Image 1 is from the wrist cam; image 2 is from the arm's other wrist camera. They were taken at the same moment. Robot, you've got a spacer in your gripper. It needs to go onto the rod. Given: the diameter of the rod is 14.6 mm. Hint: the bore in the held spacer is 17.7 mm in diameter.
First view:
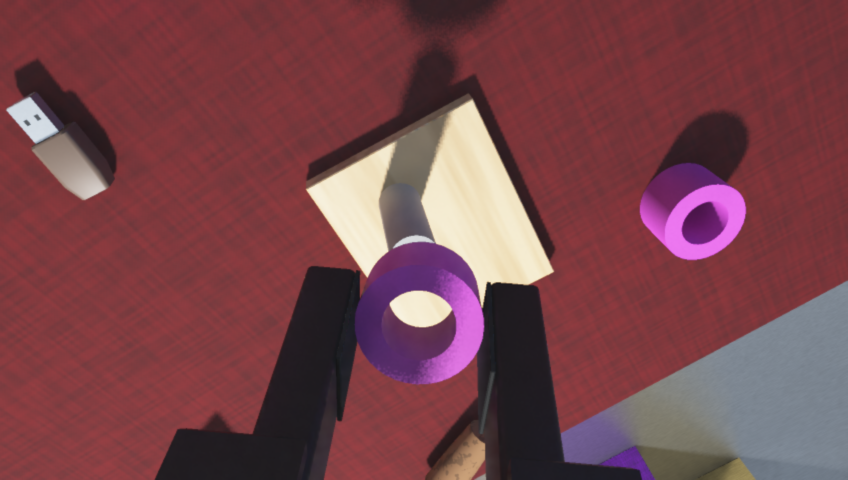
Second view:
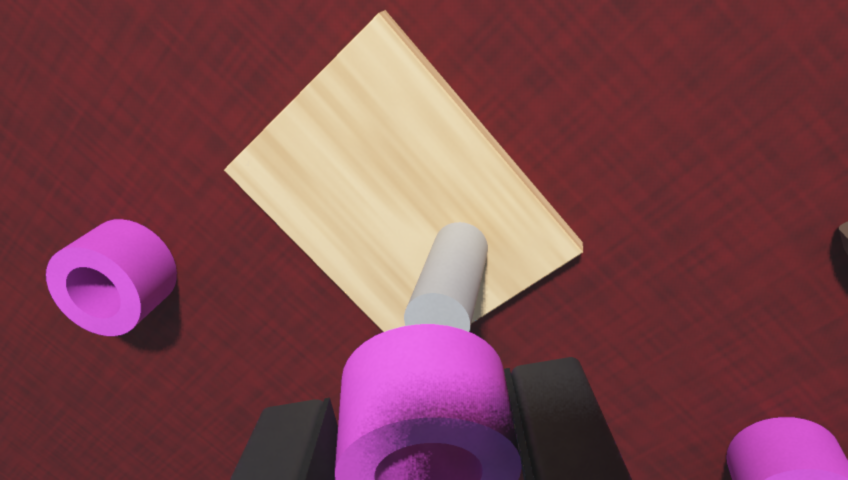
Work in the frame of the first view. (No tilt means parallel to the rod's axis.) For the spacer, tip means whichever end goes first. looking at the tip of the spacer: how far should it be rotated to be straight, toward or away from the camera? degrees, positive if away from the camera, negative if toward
-16°
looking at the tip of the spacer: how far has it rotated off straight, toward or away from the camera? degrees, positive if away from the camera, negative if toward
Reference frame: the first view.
+16°
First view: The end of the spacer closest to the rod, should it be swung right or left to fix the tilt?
It should be swung left.
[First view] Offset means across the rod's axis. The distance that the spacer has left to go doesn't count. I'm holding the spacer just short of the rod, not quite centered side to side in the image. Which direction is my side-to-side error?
Leftward.
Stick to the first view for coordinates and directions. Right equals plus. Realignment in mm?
1 mm
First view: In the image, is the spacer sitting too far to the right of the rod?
No
